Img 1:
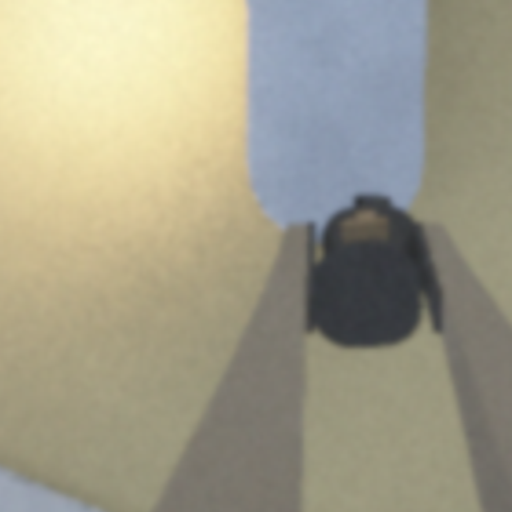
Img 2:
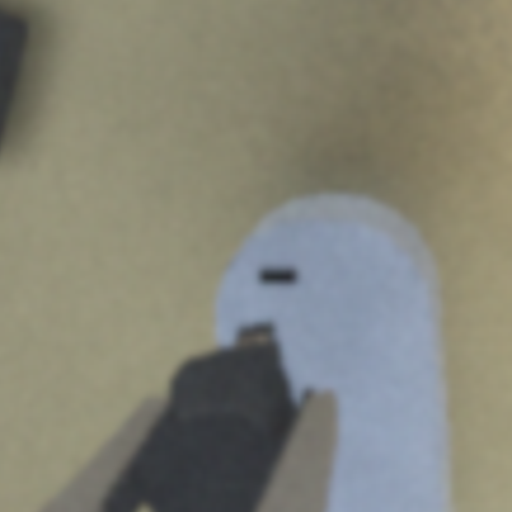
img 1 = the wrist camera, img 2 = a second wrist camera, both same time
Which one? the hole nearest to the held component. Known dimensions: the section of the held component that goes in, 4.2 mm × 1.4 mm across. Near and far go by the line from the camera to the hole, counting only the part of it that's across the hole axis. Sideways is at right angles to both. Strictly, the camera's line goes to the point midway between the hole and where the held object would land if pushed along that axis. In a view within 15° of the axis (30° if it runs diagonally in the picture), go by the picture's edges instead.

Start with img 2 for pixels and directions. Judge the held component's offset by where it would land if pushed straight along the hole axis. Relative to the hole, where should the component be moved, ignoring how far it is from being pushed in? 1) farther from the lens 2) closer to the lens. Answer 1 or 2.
2

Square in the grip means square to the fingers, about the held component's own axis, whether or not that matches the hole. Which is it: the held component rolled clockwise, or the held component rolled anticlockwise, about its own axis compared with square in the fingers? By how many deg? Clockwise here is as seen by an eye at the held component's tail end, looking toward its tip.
Unclear from this view: somewhere between 6.0 degrees clockwise and 25.0 degrees anticlockwise. A closer look or another angle would help.

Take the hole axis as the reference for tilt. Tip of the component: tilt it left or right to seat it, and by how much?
Right by 3.6°

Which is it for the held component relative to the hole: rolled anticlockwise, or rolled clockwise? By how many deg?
Hard to tell from this view: probably between 8.0 degrees clockwise and 24.0 degrees anticlockwise. I'd look again from closer, or from another side.
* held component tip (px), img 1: [377, 201]
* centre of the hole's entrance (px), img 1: [368, 201]
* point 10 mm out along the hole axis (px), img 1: [371, 218]
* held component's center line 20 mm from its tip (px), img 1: [372, 238]
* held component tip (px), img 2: [257, 328]
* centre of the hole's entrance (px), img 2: [277, 276]
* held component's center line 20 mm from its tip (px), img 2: [239, 387]
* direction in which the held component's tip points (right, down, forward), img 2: [-0.07, -0.29, 0.95]
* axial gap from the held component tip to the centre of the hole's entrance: 11.4 mm
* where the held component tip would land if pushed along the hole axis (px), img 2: [273, 300]
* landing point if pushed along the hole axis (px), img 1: [374, 182]
